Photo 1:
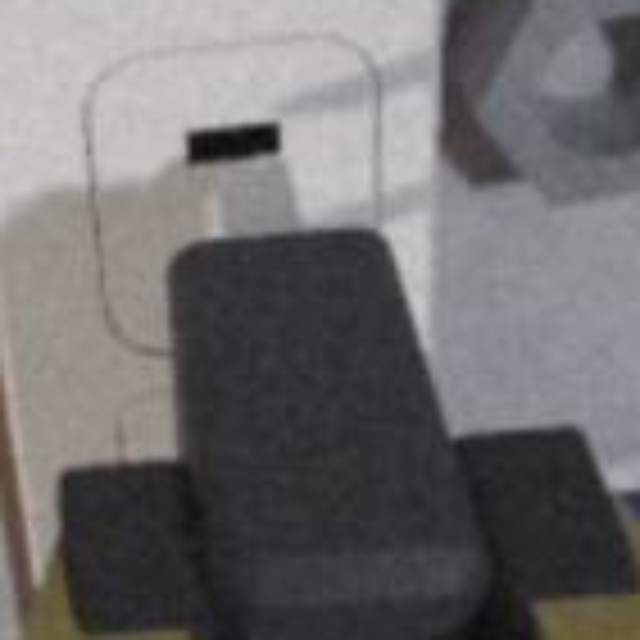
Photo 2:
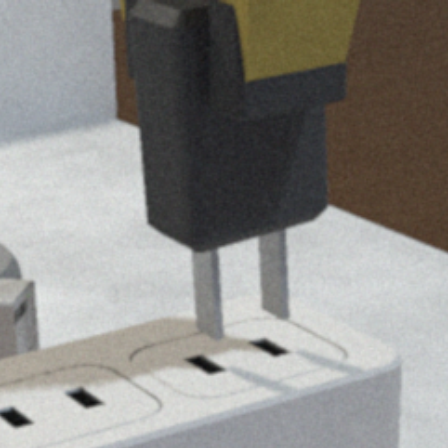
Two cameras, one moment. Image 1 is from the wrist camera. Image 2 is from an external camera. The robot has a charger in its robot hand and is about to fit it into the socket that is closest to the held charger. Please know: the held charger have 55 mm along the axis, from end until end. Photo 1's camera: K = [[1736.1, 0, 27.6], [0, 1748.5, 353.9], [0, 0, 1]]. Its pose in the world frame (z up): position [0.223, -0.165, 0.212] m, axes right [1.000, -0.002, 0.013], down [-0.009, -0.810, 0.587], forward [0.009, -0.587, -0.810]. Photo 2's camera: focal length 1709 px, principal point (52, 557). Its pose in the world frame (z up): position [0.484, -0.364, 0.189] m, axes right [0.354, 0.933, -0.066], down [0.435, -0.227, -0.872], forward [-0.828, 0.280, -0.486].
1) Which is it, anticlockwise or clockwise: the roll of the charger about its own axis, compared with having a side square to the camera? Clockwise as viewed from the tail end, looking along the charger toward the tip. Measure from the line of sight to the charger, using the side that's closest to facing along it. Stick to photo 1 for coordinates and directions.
clockwise
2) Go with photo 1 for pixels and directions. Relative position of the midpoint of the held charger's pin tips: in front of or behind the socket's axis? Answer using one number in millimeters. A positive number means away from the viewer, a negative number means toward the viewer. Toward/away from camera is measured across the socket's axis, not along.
-0.7
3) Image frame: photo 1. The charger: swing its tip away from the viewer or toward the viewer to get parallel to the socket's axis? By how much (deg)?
away, 3°
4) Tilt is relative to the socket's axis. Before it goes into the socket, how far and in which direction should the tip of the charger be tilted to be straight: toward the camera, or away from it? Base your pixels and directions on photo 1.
3° away from the camera
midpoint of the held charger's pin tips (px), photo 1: (250, 229)
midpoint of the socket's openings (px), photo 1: (236, 205)
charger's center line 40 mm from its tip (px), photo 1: (318, 557)
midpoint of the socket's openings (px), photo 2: (237, 355)
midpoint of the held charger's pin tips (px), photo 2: (243, 325)
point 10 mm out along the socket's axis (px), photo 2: (236, 299)
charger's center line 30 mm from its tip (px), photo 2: (233, 148)
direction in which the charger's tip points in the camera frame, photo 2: [0.11, 0.86, 0.50]
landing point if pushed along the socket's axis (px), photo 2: (243, 356)
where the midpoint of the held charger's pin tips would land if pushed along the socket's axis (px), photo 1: (243, 197)
